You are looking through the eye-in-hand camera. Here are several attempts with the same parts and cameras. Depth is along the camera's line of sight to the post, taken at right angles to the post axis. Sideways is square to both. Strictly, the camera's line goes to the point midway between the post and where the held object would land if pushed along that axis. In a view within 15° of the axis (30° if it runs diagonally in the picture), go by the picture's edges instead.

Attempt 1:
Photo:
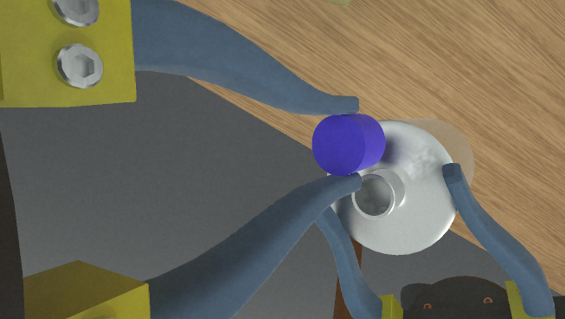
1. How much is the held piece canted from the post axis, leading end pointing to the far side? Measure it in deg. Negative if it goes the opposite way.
-6
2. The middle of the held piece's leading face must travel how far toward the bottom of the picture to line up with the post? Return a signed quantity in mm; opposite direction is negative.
21.5
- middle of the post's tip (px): (372, 197)
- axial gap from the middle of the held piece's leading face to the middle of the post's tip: 1.3 mm

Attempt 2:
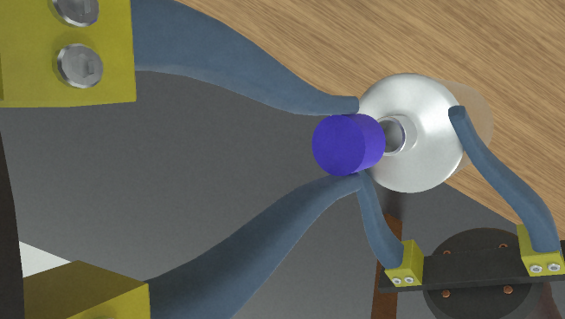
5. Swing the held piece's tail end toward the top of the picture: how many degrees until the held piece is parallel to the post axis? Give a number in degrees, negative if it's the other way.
0
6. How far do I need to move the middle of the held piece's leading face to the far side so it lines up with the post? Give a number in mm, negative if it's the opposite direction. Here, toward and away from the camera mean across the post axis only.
0.0
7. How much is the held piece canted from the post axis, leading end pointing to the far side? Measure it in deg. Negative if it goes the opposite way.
0
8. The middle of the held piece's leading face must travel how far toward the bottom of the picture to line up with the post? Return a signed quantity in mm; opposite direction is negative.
0.0
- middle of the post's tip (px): (386, 136)
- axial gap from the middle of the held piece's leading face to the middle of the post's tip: 27.1 mm

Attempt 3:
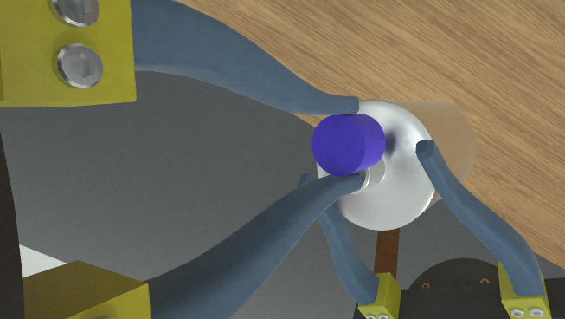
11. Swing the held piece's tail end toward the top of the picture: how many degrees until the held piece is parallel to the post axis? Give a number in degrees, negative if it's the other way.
0
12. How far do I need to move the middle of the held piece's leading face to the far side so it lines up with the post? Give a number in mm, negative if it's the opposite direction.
9.6
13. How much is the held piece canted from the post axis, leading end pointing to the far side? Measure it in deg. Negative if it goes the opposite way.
0
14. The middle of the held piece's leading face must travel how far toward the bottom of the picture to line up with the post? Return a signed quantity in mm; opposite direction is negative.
10.8
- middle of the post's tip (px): (349, 172)
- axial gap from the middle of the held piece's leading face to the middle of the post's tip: 2.9 mm

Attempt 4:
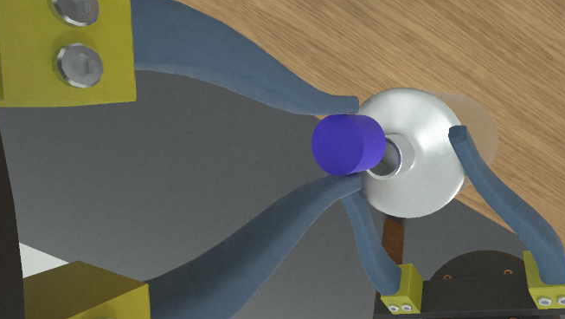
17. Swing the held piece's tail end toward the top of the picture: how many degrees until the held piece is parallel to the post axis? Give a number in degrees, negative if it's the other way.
-2
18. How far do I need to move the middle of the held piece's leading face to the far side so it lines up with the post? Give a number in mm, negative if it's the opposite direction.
-1.7
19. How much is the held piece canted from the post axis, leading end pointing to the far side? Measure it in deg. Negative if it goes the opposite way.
-1
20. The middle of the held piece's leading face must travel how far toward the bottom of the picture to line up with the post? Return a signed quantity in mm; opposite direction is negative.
7.7
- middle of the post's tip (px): (380, 158)
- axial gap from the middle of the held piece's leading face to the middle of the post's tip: 11.3 mm

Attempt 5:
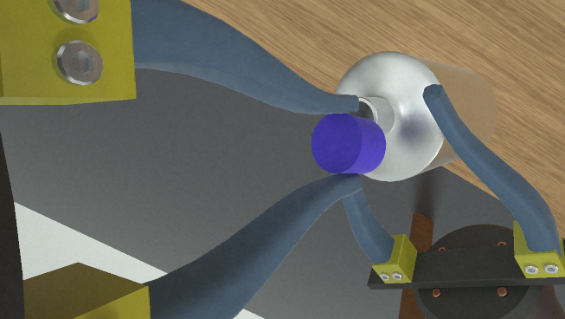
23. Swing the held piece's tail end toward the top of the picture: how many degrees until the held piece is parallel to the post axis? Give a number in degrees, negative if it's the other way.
-9
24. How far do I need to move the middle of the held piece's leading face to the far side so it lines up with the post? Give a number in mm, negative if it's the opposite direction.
5.7
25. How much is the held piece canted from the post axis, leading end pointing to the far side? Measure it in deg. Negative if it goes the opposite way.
2
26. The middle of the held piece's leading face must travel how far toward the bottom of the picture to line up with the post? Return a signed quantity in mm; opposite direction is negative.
-11.0
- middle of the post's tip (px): (358, 118)
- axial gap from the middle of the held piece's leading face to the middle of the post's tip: 9.1 mm

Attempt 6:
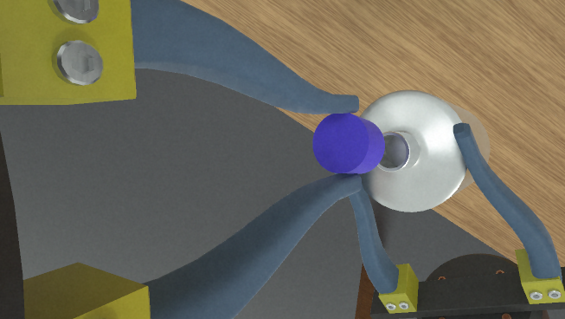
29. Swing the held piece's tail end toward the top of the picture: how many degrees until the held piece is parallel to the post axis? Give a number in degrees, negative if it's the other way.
-5
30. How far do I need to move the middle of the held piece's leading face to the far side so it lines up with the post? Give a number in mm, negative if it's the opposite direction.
-4.0
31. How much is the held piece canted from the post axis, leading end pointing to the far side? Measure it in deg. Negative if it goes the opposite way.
3
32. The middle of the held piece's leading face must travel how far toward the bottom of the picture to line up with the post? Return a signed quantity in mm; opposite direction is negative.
2.9
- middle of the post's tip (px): (390, 151)
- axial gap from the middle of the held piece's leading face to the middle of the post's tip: 24.5 mm

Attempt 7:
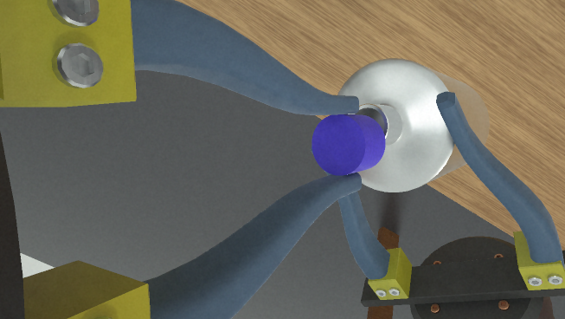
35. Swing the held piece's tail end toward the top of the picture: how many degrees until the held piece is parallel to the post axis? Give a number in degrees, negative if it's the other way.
0
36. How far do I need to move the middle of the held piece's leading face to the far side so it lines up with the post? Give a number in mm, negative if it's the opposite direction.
-1.2
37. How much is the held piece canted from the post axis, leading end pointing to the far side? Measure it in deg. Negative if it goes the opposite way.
0
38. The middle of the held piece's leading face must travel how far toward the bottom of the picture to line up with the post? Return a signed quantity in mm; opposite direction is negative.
-6.2
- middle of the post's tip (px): (367, 126)
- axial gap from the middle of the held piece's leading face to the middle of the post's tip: 5.1 mm
